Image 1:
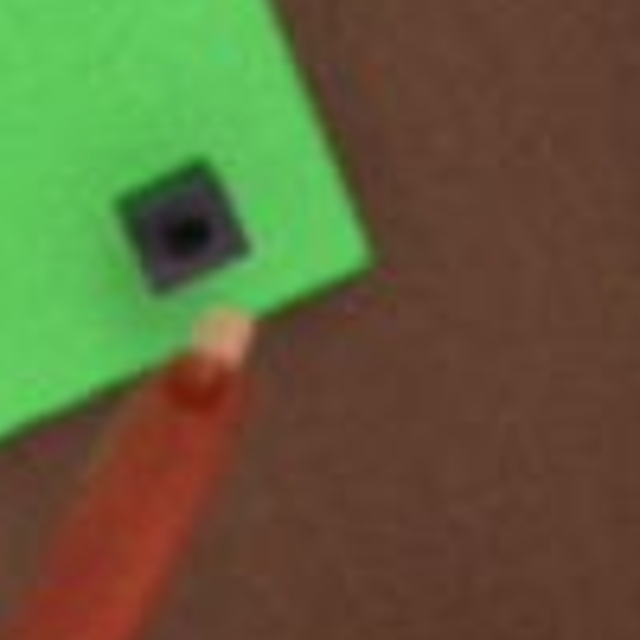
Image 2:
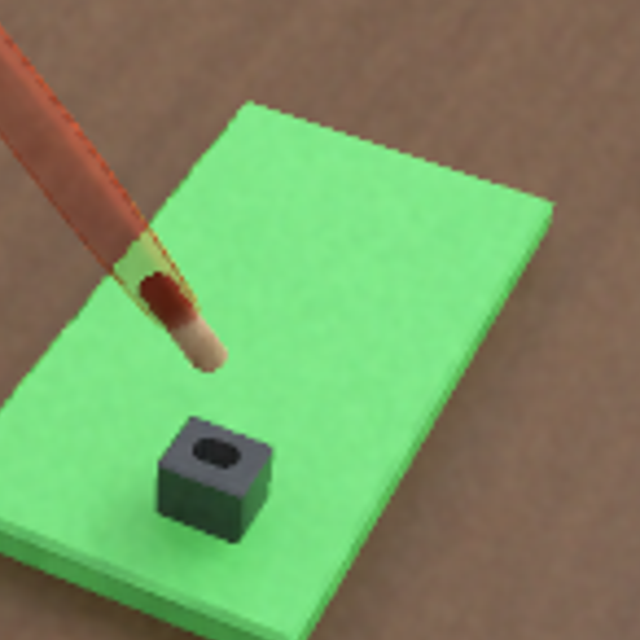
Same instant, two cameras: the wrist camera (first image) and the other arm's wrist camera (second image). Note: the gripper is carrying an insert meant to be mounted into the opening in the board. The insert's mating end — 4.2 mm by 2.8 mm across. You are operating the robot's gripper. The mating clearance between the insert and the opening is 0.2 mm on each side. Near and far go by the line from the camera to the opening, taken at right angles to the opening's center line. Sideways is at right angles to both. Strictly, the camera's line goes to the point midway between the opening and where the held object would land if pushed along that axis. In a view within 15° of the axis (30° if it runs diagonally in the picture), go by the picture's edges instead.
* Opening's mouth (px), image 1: (187, 238)
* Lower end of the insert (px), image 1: (228, 322)
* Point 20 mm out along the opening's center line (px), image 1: (228, 317)
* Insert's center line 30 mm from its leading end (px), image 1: (89, 598)
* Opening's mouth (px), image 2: (216, 452)
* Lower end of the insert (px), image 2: (211, 359)
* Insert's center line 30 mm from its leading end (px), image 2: (9, 91)
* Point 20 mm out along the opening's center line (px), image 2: (228, 288)
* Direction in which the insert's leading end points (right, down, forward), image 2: [0.52, 0.63, 0.57]
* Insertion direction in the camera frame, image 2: [-0.04, 0.65, 0.76]
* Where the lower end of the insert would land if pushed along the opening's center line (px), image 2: (203, 471)
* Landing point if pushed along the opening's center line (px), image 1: (200, 267)
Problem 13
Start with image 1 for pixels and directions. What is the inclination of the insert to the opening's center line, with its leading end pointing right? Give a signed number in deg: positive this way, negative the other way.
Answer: 34
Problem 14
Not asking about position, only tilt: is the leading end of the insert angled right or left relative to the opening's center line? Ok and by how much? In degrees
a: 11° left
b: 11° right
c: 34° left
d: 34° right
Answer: d
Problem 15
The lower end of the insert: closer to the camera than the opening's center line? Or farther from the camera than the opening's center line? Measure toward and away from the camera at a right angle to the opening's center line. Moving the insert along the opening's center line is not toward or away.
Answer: Farther
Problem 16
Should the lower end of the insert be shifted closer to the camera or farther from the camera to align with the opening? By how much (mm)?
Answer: Closer, 3 mm
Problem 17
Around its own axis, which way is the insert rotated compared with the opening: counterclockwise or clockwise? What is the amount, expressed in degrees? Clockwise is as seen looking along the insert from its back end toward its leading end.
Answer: Hard to tell from this view: probably between 46° clockwise and 16° clockwise. A closer look or another angle would help.
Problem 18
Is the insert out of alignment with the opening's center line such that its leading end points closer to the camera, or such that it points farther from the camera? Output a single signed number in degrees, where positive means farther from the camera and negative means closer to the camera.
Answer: -8
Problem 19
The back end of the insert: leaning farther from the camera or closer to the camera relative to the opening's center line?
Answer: Farther
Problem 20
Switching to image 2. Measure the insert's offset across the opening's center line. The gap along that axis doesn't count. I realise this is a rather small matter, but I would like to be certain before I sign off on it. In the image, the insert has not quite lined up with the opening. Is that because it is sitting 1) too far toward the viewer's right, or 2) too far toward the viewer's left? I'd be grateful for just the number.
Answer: 2
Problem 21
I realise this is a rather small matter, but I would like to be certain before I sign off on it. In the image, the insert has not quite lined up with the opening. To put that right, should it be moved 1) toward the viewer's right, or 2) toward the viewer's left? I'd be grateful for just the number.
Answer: 1
